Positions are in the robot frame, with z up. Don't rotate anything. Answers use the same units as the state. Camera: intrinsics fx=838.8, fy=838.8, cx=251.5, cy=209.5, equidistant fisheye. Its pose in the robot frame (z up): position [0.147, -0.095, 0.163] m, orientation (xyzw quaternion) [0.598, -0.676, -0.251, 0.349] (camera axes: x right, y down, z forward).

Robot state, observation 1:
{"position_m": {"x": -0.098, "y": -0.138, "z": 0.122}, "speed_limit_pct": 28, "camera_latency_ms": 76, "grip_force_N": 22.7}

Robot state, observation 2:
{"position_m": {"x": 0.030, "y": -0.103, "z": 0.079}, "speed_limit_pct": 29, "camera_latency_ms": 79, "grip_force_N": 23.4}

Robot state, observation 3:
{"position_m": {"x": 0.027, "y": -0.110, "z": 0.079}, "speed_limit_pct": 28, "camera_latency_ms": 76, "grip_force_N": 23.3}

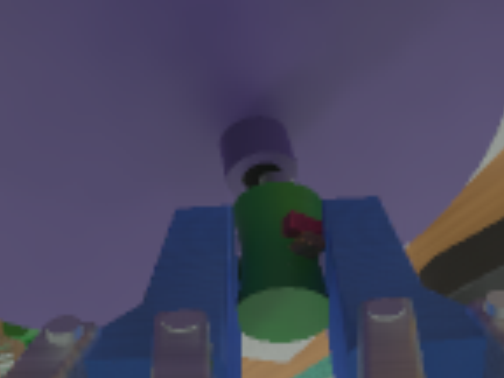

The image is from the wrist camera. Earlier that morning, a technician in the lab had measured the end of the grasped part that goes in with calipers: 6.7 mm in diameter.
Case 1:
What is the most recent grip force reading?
23.3 N
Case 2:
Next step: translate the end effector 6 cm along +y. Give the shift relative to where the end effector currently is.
{"x": 0.000, "y": 0.060, "z": 0.000}
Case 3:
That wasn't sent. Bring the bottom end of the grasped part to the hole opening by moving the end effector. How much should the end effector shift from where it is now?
{"x": 0.000, "y": 0.002, "z": -0.002}
